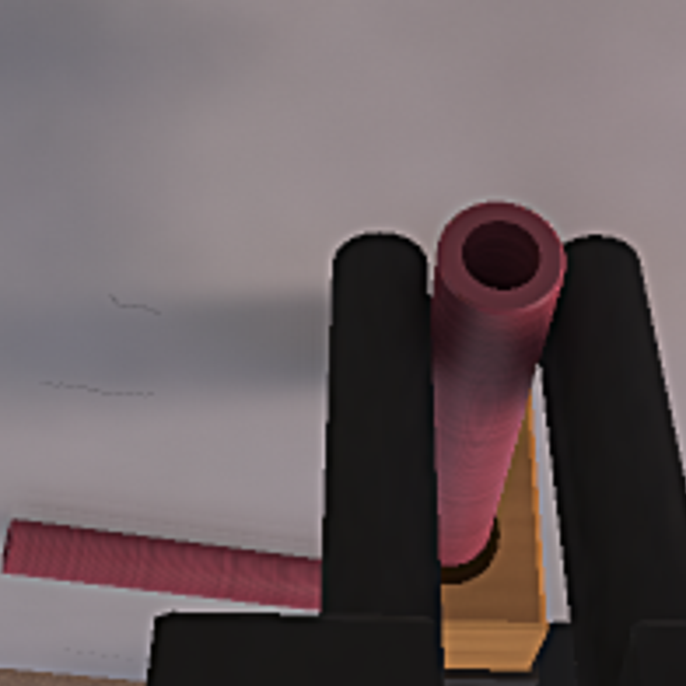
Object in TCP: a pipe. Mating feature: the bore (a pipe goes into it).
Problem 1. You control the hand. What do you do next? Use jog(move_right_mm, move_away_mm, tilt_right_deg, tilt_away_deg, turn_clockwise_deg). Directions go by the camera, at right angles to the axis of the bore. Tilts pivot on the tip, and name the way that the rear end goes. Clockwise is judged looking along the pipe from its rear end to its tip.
jog(0.1, -0.4, 0, 0, 0)

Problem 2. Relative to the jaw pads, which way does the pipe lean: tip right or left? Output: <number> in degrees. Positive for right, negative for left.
0

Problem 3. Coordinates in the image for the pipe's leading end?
(448, 521)

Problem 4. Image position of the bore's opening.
(447, 531)

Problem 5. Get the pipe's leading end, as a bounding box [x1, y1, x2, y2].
[405, 480, 490, 564]

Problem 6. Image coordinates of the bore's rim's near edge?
(437, 583)

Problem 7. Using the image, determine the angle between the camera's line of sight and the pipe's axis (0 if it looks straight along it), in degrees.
18 degrees

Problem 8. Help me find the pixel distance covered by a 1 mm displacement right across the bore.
7.5

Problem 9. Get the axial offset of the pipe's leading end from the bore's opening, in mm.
2.6 mm

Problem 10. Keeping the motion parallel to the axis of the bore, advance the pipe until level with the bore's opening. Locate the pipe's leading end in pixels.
(446, 527)
